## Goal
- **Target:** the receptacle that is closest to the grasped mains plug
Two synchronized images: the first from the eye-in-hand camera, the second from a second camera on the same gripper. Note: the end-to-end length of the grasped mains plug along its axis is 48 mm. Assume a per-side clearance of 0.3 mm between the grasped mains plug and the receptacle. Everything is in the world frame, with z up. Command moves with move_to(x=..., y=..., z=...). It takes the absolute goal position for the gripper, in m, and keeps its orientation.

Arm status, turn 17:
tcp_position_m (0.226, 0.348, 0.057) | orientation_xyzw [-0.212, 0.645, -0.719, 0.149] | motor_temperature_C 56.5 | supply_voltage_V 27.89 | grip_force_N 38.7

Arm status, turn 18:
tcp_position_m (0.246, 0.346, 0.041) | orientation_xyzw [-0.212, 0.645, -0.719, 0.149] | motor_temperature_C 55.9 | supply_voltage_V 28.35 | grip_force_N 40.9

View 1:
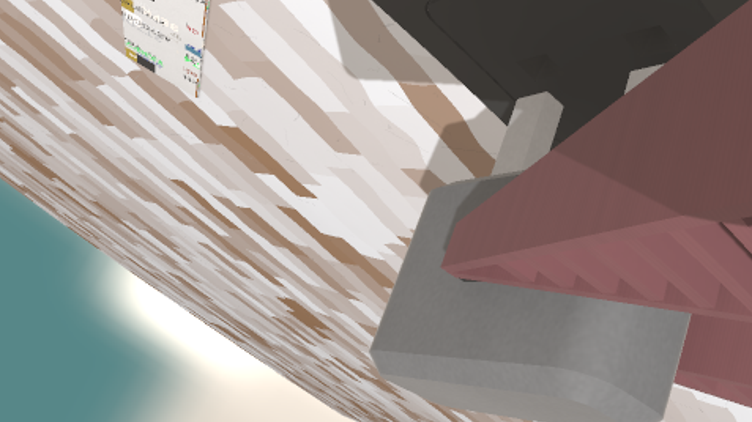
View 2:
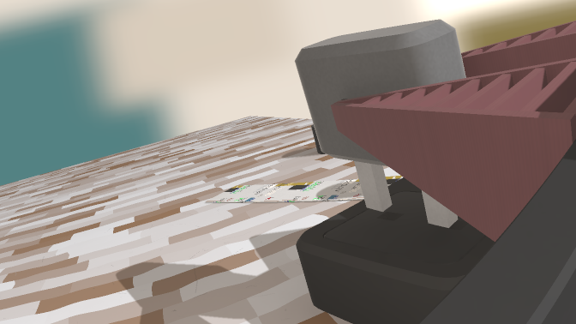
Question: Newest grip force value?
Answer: 40.9 N
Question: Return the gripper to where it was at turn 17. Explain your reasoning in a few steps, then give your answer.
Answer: Now at (0.246, 0.346, 0.041)
Move by (-0.020, 0.002, 0.016)
x: 0.246 - 0.020 = 0.226
y: 0.346 + 0.002 = 0.348
z: 0.041 + 0.016 = 0.057
=> move_to(x=0.226, y=0.348, z=0.057)
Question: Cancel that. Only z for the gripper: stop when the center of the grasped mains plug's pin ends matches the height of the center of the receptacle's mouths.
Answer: move_to(x=0.246, y=0.346, z=0.038)
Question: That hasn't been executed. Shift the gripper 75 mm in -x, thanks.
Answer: move_to(x=0.171, y=0.346, z=0.041)
